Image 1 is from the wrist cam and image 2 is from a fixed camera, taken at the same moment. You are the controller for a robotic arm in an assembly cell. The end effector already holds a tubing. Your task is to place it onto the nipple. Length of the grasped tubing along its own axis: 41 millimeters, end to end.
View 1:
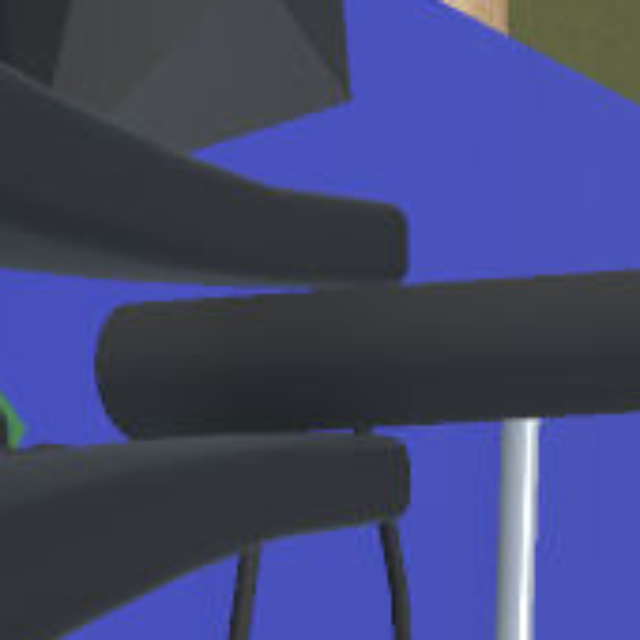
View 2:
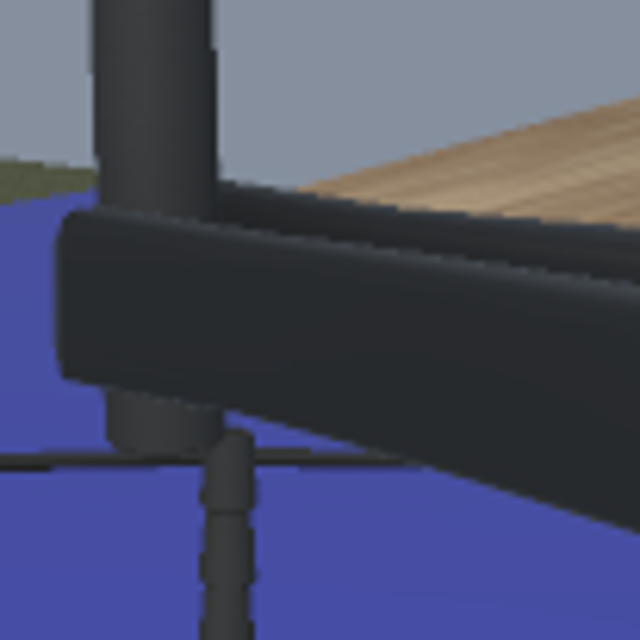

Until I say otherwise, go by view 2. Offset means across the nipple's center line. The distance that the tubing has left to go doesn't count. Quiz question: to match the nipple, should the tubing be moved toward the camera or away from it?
Away from it

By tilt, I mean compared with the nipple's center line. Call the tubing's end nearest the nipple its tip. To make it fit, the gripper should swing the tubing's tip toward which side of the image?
Left

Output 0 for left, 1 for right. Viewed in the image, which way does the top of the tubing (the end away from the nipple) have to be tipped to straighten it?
1

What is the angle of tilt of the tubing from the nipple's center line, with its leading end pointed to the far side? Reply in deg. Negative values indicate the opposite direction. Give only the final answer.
3

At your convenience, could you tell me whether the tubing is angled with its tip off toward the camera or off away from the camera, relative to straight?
Away
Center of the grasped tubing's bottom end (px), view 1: [131, 372]
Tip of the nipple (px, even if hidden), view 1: [122, 478]
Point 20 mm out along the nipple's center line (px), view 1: [413, 484]
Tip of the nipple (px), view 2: [229, 431]
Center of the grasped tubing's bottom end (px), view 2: [166, 439]
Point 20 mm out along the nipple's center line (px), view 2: [233, 171]
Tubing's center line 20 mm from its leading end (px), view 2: [157, 179]
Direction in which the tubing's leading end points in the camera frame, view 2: [0.01, 0.95, 0.31]
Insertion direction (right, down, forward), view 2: [-0.03, 0.97, 0.25]
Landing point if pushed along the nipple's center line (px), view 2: [166, 445]
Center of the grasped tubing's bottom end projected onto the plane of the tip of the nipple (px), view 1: [125, 372]
